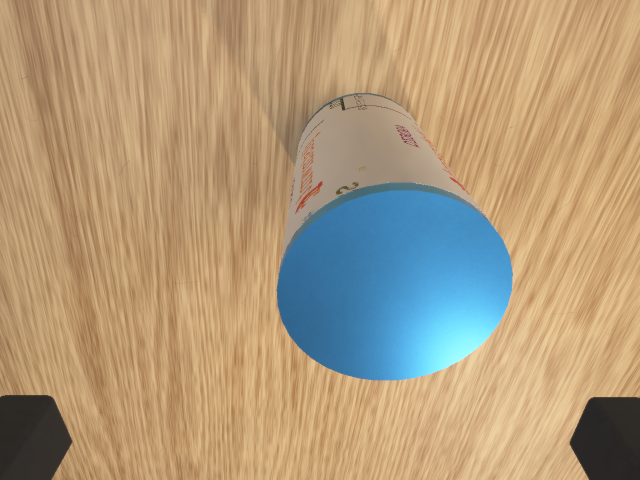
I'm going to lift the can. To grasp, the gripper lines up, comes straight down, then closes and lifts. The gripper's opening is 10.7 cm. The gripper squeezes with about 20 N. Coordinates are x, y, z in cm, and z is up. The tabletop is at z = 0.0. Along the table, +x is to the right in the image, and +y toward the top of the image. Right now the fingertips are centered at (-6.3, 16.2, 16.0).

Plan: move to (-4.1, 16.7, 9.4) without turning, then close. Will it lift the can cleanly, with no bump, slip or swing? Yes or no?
Yes
